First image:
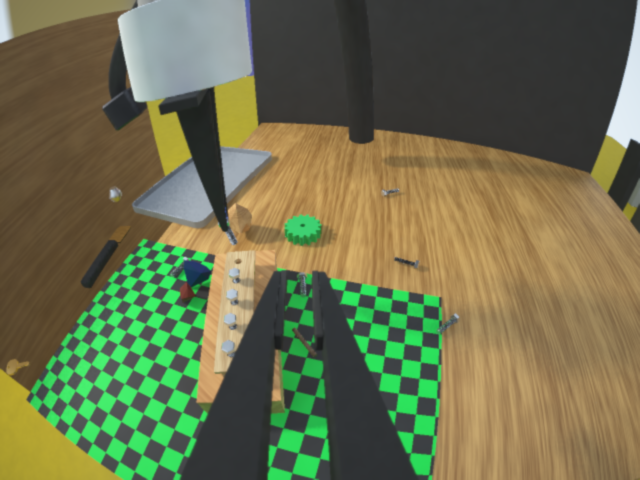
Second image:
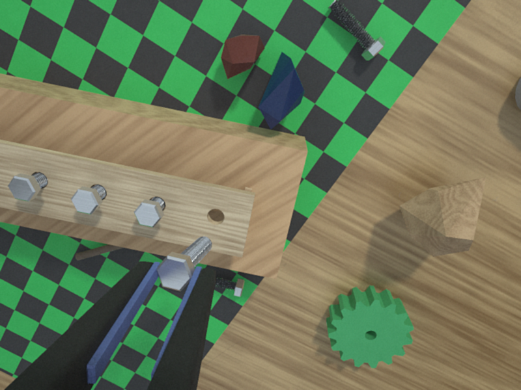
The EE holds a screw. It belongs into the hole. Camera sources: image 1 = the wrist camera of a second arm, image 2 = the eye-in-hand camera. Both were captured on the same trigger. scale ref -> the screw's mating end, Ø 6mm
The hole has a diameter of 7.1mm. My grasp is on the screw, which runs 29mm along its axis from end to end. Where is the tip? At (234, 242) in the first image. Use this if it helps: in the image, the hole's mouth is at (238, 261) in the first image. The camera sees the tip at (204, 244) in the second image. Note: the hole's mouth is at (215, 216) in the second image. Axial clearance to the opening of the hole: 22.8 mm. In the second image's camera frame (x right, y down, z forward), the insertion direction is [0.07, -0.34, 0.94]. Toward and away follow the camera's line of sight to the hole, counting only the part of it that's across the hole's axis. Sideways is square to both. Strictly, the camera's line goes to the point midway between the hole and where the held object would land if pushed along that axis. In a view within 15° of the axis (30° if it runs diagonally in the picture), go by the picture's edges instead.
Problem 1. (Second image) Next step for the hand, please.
Swing the screw's back end 9 deg right and 7 deg away from the camera, pivoting on its tip. Then push it straight in.
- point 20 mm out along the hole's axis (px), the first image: (234, 245)
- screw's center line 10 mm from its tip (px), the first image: (230, 235)
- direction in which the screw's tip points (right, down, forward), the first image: [0.14, 0.64, 0.75]
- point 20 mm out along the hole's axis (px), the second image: (205, 239)
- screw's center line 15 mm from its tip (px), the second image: (190, 258)
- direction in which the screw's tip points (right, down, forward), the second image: [0.15, -0.16, 0.98]
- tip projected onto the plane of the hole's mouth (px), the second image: (216, 218)
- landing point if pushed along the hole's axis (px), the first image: (238, 261)
